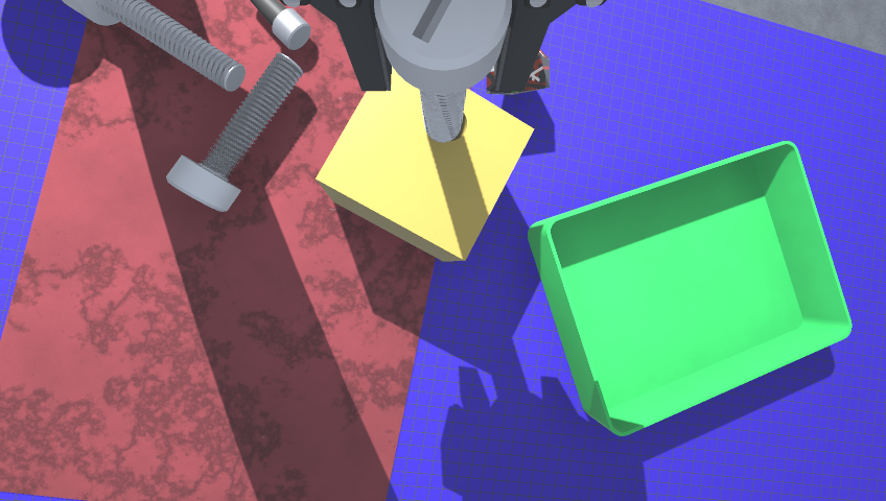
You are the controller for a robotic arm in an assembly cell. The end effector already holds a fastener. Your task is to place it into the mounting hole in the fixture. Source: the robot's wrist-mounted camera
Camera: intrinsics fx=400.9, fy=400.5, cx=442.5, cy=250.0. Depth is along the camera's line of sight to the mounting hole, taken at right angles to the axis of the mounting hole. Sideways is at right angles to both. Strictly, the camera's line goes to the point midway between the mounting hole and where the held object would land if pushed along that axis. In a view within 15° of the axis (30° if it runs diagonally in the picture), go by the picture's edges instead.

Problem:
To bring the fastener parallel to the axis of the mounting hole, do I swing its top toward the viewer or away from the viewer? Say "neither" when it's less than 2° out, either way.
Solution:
Away
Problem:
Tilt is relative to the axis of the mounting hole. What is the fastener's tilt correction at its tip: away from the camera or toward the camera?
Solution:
The tip needs 4.8° toward the camera.
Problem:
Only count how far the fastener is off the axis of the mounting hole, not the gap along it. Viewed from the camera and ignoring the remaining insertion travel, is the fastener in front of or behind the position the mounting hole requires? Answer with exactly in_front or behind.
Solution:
in_front
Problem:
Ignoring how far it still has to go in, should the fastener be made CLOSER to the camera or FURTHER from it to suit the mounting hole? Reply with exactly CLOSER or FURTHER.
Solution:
FURTHER
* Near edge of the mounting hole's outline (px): (441, 138)
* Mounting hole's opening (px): (448, 122)
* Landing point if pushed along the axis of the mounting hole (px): (441, 127)
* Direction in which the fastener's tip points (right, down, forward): [0.00, 0.01, 1.00]
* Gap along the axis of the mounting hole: 4.3 mm
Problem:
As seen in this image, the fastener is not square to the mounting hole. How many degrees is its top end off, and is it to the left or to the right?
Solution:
7.6 degrees, to the left
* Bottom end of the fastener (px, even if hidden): (442, 124)
